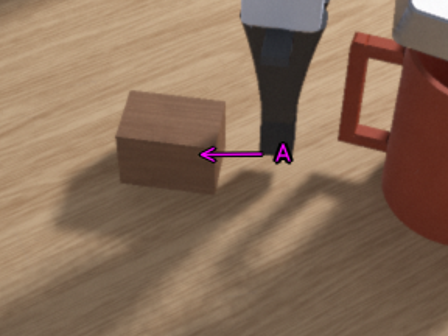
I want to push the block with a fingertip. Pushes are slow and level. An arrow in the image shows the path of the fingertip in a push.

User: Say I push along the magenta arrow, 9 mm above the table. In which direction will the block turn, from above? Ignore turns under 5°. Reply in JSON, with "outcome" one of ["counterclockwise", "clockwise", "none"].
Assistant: {"outcome": "none"}
